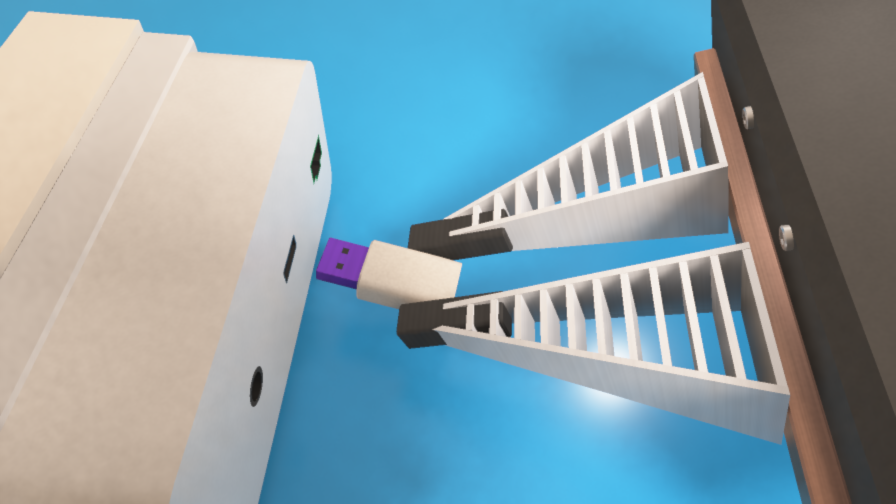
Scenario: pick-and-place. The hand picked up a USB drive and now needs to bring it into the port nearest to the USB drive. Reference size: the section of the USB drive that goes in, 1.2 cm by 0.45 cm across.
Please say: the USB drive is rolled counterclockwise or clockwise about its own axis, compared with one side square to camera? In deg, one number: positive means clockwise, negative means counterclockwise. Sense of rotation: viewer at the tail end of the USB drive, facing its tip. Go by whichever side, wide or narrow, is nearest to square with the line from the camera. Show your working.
Across its tip, its midline runs from (315, 275) to (329, 241)
Square to the camera, that would run from (317, 278) to (328, 237)
So it's rolled about 32° clockwise
Answer: +32
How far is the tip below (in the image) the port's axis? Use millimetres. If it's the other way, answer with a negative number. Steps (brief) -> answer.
Tip at (322, 257), port at (290, 258)
Gap along the axis ≈ 7.8 mm
Pushed straight in, it lands at (294, 255)
Its miss has a component of 3.5 px up in the image
Scale that way ≈ 3.63 px/mm
Offset = 3.5 / 3.63 = 1.0 mm
Answer: -1.0
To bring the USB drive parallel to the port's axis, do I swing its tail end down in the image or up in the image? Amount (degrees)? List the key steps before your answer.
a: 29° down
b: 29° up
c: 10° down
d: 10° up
Tip at (322, 257)
30 mm back along its center line: (426, 284)
If it were straight, that would be at (429, 266)
The difference has a component of 18.4 px down in the image
At about 3.58 px/mm, that's 18.4 / 3.58 = 5.1 mm
Its tail end leans asin(5.1 / 30) = 10° that way, so its tip points up in the image
Answer: d
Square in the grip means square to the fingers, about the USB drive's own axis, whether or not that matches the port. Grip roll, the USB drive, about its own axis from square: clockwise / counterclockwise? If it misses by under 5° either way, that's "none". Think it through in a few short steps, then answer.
Across its tip, its midline runs from (315, 275) to (329, 241)
Square in the fingers, that would run from (315, 275) to (329, 241)
So it's rolled about 0°
Answer: none
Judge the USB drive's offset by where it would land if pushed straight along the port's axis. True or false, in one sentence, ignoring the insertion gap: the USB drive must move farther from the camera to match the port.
False, it must not move farther from the camera.
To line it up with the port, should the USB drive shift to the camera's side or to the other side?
the camera's side
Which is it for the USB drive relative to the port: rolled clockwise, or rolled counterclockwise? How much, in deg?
1° clockwise
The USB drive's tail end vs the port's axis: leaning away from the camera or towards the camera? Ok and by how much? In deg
1° away
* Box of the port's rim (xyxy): [283, 235, 296, 282]
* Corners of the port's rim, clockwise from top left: (293, 235), (296, 245), (286, 282), (283, 272)
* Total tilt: 10°
